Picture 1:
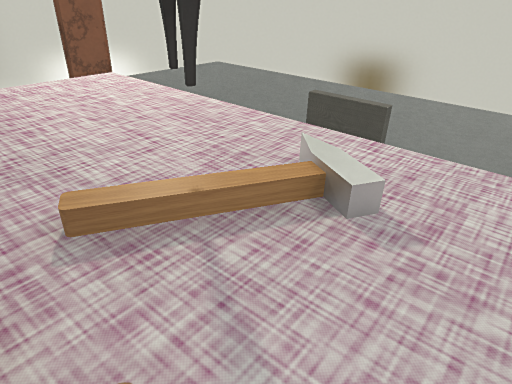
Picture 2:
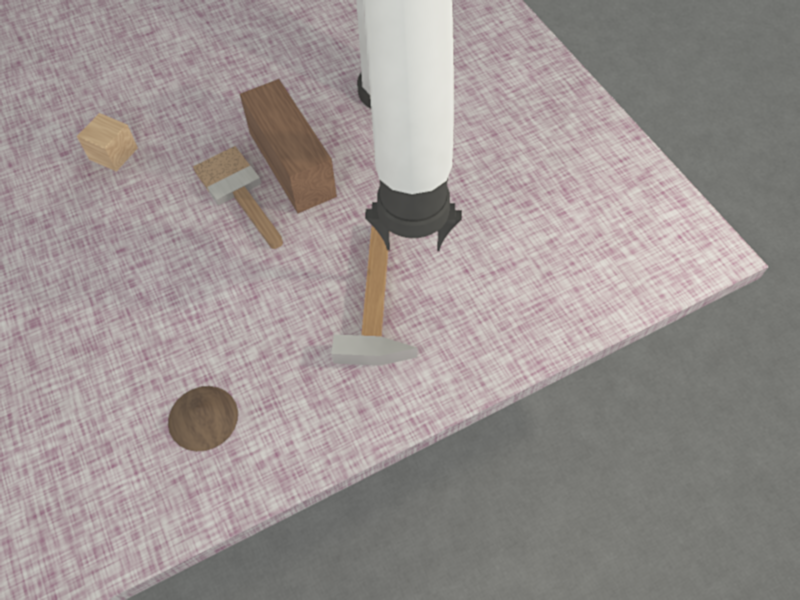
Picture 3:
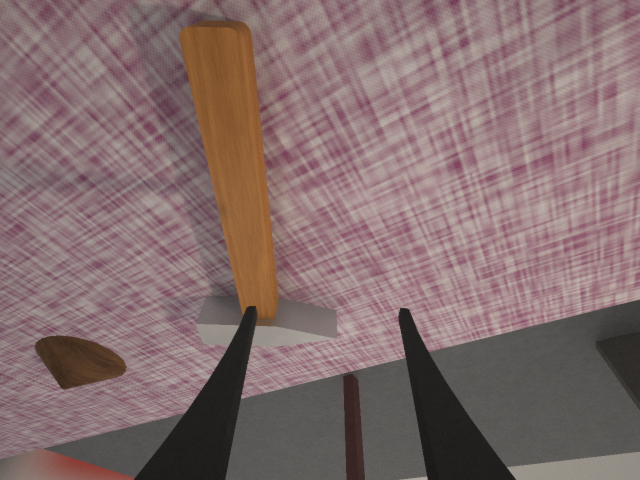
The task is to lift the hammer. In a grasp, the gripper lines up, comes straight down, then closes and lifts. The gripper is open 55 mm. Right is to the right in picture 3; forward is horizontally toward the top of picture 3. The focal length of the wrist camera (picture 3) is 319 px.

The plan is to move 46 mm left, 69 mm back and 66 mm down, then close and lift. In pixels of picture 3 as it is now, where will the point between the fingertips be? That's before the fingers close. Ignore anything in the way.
[259, 293]

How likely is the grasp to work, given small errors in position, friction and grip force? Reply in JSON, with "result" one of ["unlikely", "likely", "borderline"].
{"result": "likely"}

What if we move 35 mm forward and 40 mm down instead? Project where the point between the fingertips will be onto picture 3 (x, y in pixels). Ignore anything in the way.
[330, 178]

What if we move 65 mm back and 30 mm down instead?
[326, 337]

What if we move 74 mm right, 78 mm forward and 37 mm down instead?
[569, 65]

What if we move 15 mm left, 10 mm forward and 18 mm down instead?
[291, 260]

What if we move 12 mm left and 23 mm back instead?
[299, 342]

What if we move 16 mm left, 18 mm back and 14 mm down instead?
[291, 310]

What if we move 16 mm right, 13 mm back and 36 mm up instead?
[374, 427]

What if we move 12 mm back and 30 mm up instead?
[326, 404]
